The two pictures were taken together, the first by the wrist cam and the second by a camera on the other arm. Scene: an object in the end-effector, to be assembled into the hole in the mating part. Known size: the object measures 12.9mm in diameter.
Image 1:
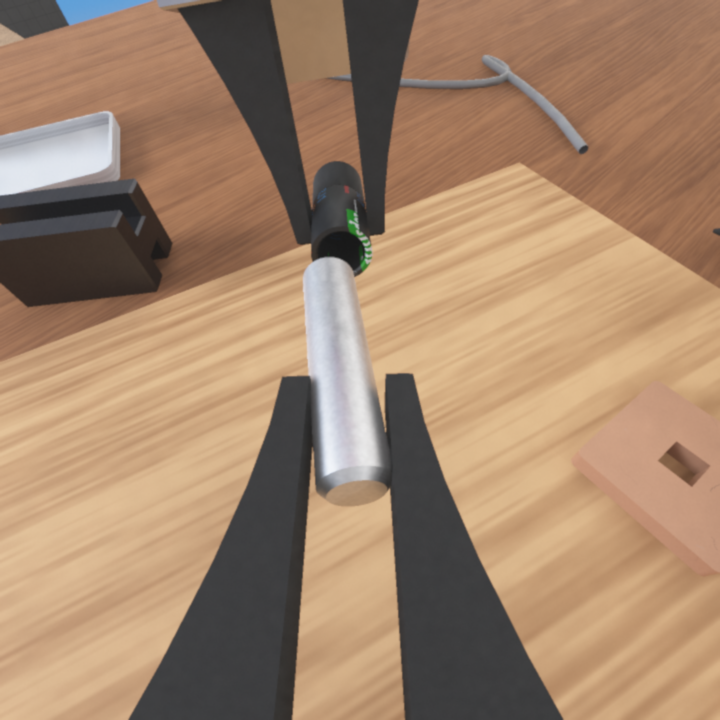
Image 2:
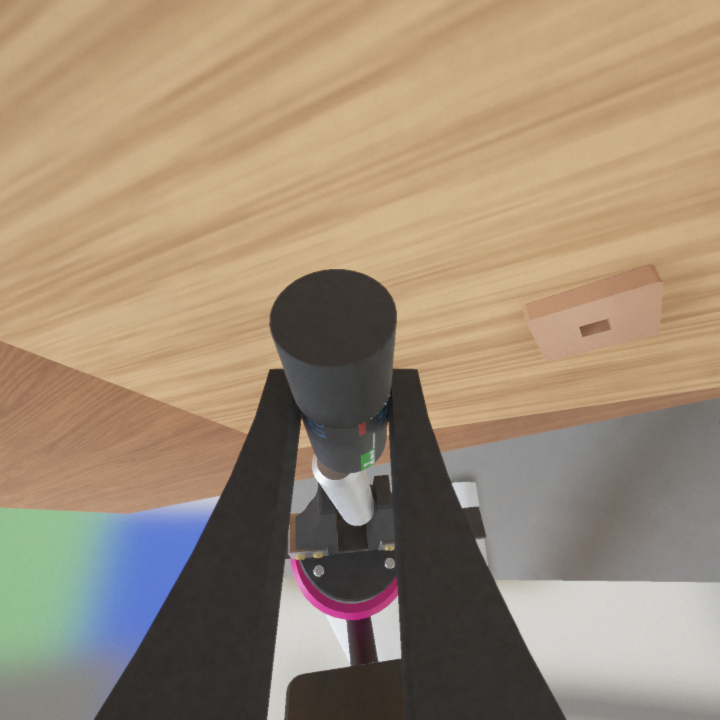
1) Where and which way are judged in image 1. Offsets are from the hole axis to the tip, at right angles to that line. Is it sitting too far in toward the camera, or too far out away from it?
Too far in toward the camera
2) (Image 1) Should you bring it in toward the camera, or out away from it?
Out away from it
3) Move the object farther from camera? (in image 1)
Yes
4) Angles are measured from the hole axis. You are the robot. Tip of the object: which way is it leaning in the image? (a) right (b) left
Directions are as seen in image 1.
b
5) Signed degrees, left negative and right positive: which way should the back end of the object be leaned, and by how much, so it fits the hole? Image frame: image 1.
-4°
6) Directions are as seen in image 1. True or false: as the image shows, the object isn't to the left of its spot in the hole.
False
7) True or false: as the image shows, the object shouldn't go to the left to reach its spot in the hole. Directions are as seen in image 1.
True
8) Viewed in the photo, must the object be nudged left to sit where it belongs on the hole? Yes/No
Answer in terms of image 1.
No
